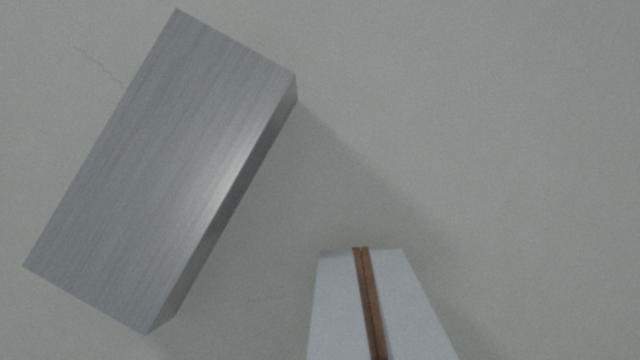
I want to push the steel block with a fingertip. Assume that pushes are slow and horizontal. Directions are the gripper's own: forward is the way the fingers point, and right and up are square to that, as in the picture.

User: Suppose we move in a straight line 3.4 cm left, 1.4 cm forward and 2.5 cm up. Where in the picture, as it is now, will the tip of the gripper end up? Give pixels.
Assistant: (198, 138)

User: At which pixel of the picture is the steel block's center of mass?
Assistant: (175, 174)

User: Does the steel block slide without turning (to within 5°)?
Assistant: No

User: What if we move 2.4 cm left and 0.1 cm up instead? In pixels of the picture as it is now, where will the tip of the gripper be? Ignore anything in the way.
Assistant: (247, 270)

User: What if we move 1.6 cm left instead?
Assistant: (284, 273)
